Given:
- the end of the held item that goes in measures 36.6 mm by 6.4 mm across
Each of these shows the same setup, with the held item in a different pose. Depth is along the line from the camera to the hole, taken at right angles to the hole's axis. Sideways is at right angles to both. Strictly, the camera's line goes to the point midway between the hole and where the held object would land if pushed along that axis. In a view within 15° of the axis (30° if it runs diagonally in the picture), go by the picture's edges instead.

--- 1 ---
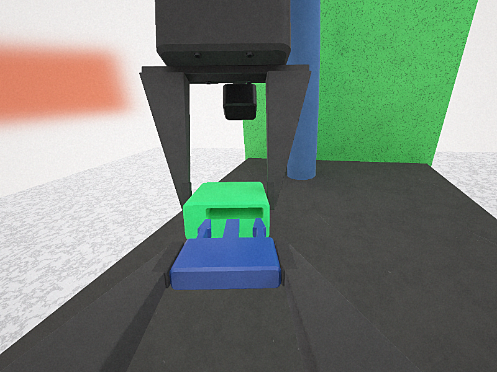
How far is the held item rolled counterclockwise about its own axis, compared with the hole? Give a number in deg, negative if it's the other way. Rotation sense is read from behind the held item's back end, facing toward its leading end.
0
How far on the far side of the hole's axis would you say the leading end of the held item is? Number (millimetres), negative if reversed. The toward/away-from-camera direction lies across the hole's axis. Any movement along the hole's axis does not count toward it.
0
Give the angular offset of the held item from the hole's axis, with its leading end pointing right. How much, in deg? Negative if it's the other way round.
0
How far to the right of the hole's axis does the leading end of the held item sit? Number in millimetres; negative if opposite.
0
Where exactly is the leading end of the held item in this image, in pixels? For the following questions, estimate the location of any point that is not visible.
(233, 223)
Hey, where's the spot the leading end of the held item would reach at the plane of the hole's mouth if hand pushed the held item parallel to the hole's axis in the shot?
(234, 213)

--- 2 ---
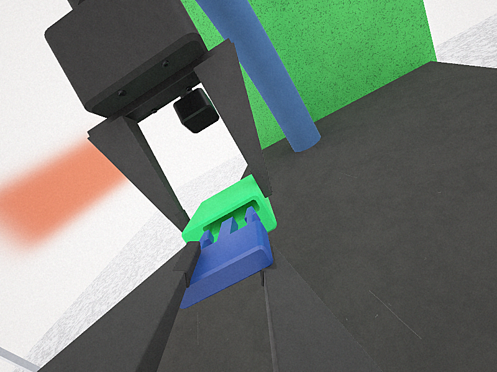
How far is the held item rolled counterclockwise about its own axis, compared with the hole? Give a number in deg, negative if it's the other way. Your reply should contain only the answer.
0
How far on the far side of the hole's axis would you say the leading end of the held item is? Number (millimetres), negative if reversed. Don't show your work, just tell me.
0
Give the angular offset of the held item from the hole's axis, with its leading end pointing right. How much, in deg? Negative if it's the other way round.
0
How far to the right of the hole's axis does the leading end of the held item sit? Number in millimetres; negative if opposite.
0
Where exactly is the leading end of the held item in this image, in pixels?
(230, 223)
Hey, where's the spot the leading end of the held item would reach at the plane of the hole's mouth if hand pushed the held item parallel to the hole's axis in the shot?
(231, 218)

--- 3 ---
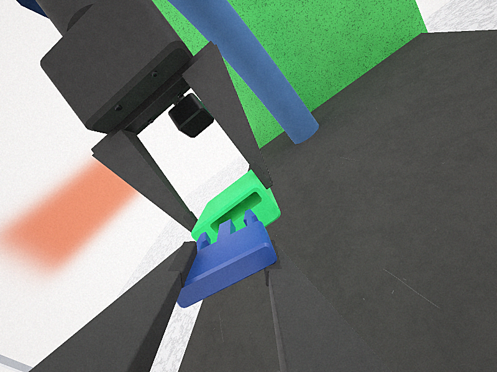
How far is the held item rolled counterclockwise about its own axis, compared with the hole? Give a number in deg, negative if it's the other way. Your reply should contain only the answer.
-11
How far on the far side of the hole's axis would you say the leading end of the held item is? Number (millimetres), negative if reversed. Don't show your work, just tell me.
4
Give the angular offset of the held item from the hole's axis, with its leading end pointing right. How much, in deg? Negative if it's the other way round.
-3
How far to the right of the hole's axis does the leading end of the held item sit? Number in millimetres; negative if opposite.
-4
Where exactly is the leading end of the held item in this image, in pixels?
(227, 225)
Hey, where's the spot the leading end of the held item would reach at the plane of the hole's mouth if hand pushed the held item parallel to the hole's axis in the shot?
(229, 217)

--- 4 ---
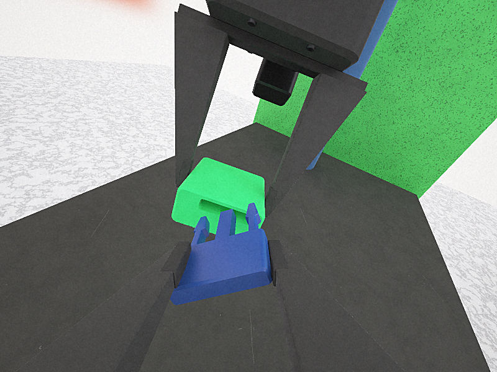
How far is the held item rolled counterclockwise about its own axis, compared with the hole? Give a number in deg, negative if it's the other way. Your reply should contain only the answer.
38
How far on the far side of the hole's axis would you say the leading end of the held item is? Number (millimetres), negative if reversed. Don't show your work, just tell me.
-6
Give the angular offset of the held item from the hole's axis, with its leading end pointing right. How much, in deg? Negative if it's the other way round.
-4
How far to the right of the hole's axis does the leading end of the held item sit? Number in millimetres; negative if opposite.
0
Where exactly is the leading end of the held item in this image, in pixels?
(228, 214)
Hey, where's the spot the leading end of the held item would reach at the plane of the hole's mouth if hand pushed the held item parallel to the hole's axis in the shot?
(230, 205)

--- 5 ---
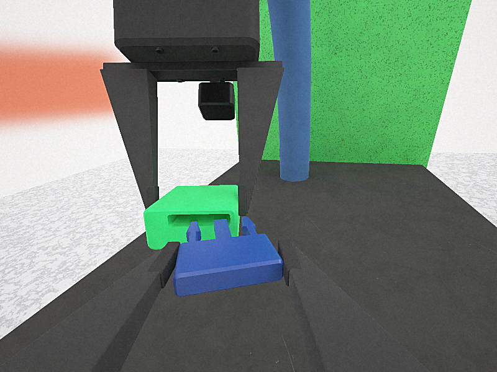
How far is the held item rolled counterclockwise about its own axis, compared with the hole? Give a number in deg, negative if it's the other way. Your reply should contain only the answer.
0
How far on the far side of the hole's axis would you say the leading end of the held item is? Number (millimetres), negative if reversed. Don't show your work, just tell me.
-6
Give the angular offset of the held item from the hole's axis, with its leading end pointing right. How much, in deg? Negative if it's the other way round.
-11
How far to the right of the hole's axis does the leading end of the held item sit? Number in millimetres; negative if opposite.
12
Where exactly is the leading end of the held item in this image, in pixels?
(220, 224)
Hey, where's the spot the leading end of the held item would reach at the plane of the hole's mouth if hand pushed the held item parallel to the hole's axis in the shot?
(221, 219)

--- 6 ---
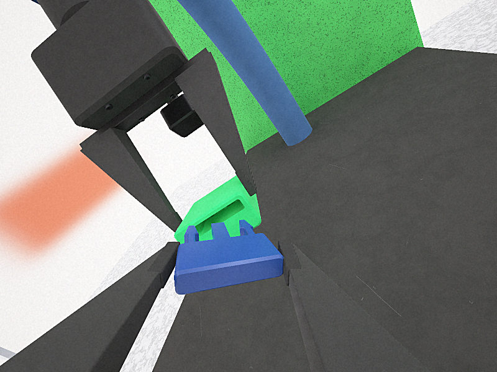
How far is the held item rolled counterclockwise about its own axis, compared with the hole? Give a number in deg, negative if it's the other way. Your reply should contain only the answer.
-33
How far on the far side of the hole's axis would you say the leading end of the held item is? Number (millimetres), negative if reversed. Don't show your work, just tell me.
-3
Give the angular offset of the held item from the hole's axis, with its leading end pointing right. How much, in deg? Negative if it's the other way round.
-11
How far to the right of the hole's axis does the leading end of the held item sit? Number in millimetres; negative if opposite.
1
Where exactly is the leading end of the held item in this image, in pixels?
(217, 227)
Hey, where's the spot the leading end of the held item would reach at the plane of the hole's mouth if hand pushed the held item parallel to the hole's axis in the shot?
(220, 215)

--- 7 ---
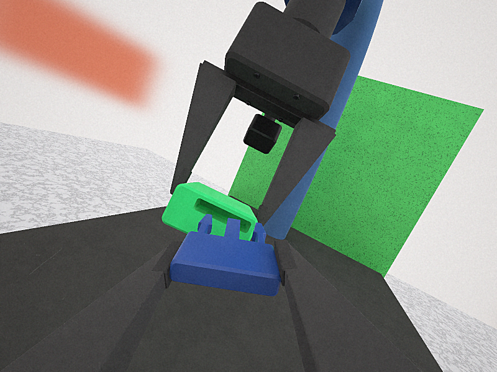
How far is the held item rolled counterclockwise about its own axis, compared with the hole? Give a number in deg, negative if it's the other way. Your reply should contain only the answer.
16
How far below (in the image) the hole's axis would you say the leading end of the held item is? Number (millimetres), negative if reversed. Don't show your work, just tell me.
3
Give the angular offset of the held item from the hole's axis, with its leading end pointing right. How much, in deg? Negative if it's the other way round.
3
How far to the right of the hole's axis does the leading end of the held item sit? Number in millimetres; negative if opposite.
7
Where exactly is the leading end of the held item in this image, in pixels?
(233, 223)
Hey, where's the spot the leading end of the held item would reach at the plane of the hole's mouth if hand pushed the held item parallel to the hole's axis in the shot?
(233, 219)

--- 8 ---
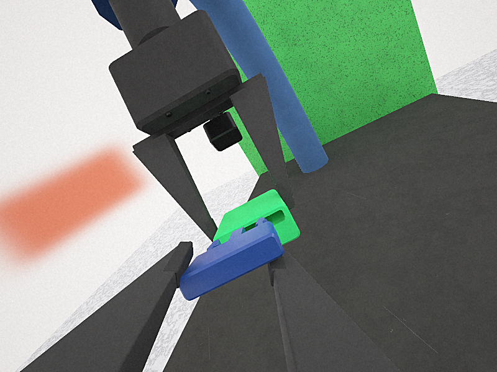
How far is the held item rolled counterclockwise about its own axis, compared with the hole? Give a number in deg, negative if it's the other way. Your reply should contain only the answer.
-1
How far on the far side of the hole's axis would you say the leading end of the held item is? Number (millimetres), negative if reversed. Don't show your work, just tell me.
-3
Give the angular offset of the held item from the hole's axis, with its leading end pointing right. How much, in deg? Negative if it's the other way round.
2
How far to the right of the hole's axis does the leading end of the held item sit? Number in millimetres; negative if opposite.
-12
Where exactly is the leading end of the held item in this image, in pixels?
(240, 233)
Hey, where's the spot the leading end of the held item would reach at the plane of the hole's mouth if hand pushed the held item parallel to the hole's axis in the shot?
(241, 222)
